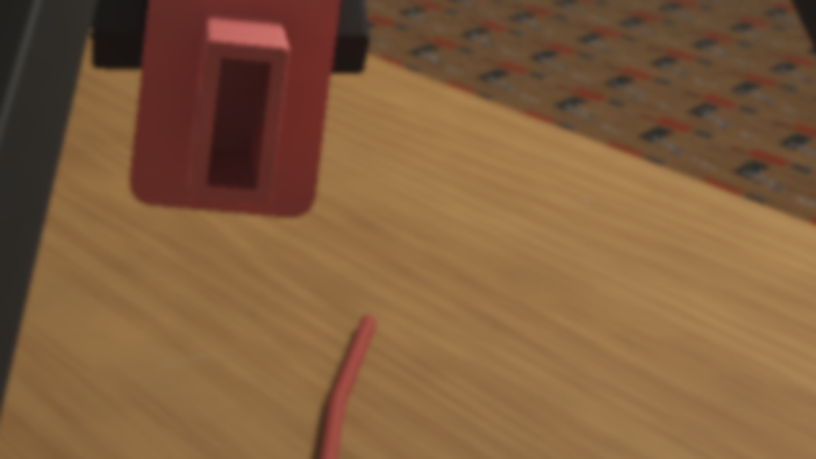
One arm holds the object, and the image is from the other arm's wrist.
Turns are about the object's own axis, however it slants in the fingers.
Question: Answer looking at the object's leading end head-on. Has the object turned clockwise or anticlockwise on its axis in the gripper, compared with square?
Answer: clockwise
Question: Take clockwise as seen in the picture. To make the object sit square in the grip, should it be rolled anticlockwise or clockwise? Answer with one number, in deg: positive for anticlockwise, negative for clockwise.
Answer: 4.6
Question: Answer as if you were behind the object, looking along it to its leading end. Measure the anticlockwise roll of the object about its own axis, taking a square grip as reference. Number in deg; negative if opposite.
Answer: 4.6
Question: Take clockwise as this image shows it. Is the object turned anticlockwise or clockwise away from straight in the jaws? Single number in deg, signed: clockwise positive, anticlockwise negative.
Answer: 4.6
